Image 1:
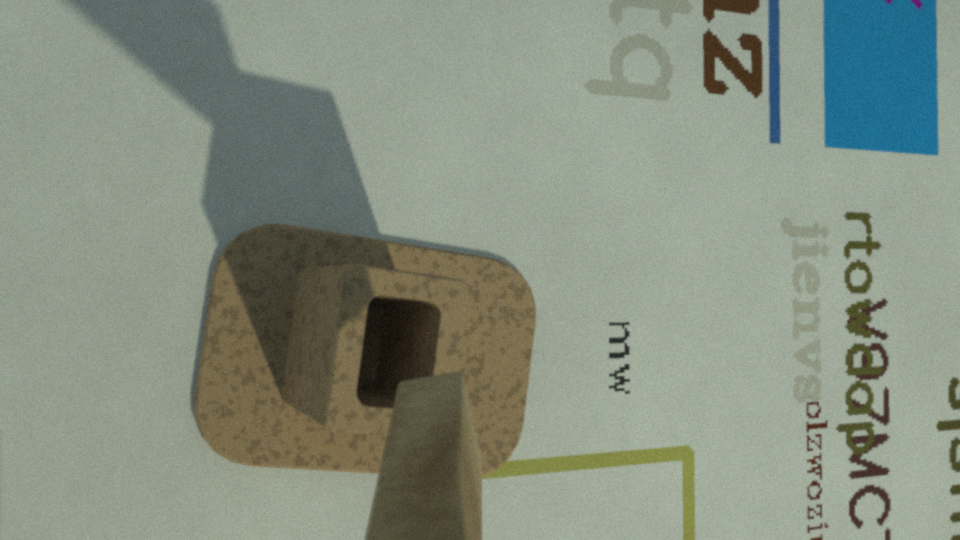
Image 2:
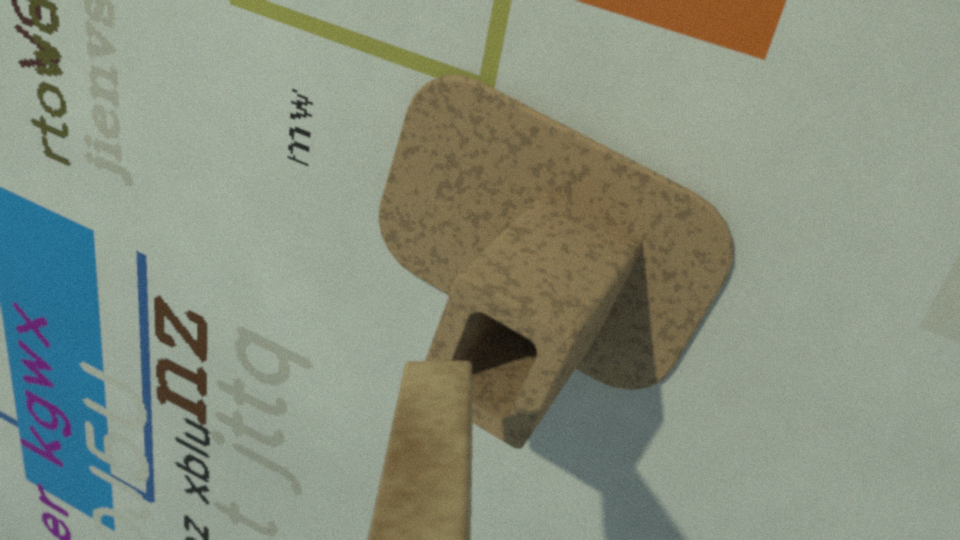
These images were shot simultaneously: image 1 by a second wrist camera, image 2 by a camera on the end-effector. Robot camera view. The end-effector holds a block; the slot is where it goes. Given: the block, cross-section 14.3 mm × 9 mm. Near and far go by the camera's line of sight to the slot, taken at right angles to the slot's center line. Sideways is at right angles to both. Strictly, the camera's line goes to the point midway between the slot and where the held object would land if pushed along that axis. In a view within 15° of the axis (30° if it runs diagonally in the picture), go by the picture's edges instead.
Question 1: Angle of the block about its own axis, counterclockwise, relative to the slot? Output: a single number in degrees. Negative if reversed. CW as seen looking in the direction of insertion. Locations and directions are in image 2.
22
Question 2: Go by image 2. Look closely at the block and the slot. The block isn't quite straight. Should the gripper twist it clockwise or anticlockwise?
clockwise
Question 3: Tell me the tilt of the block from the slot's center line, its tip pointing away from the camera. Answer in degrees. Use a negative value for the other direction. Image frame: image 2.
25
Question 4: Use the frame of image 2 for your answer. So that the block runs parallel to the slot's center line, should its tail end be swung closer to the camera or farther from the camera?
Farther
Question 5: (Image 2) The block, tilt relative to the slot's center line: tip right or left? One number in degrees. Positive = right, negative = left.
-14
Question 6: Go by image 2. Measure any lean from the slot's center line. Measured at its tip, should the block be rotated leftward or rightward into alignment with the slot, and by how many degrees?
Rightward, 14°
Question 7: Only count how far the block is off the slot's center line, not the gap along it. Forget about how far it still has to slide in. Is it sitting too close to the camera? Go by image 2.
Yes
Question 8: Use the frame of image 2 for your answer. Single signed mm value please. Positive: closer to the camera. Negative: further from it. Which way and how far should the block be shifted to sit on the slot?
-7.9
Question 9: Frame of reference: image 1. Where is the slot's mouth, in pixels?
x=399, y=353
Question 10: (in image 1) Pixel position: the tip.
x=440, y=423
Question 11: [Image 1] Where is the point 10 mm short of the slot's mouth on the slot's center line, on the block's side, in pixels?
x=420, y=357
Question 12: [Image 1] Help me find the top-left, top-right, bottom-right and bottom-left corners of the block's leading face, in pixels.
x=397, y=380, x=463, y=369, x=482, y=464, x=418, y=474
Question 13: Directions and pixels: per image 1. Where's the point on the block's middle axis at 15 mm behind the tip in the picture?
x=435, y=478
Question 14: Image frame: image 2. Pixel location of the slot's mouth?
x=489, y=366
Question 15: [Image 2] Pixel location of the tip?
x=439, y=408
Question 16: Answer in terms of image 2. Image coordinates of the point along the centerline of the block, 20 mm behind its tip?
x=431, y=483
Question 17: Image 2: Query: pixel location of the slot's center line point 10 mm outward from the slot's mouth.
x=461, y=400
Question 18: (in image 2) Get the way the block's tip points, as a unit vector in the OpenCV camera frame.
[0.00, -0.28, 0.96]
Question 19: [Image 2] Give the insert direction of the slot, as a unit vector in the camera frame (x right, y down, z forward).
[0.43, -0.43, 0.79]
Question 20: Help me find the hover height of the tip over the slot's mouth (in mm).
22.0
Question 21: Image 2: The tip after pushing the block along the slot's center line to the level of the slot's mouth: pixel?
x=505, y=330
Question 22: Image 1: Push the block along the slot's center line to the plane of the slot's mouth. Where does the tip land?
x=392, y=403
